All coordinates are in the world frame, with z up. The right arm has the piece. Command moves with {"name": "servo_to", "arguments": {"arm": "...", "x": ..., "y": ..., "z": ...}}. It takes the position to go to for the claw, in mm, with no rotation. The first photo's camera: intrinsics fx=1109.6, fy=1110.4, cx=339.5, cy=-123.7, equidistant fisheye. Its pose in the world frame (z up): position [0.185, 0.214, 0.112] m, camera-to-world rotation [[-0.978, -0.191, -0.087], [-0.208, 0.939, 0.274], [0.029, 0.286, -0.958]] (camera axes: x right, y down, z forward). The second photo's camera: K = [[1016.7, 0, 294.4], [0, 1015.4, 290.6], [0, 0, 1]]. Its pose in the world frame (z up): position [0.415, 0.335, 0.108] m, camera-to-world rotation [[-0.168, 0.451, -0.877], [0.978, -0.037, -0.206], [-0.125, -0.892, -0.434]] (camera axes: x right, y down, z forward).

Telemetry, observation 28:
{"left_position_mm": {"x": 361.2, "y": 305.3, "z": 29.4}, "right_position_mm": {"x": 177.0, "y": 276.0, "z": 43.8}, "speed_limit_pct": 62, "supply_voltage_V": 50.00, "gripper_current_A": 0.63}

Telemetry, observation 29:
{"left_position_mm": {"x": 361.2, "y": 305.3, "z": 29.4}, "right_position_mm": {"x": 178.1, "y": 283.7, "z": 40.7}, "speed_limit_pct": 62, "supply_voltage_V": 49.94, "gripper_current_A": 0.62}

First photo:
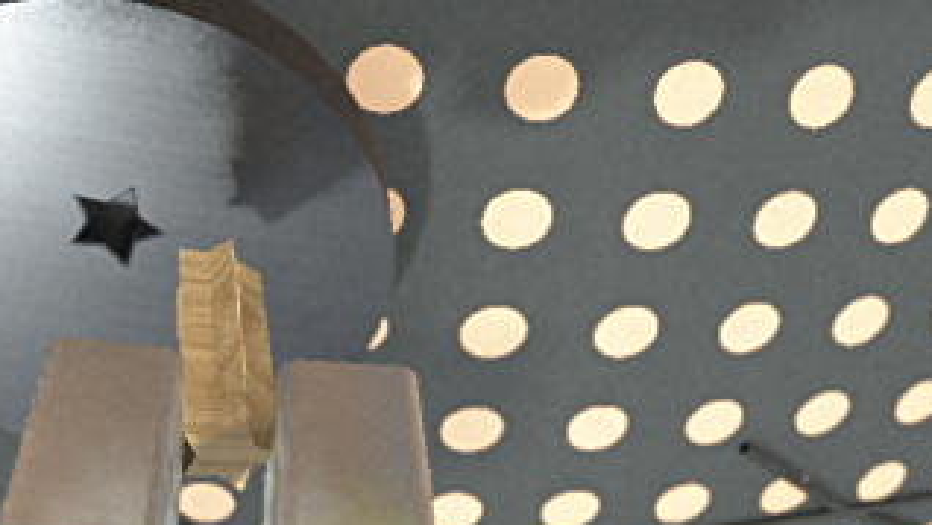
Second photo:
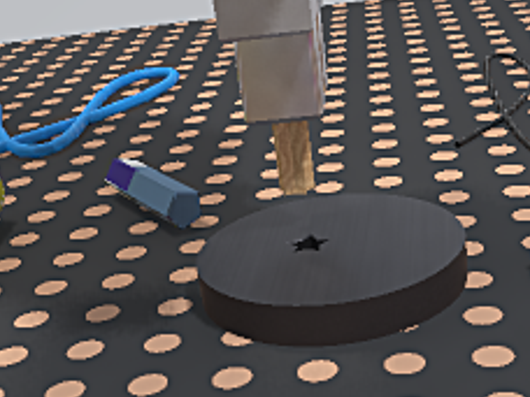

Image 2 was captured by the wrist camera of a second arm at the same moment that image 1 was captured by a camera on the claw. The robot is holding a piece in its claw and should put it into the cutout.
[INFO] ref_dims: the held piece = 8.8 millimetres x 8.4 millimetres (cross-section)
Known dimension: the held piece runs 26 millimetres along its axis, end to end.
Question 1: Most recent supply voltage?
49.94 V
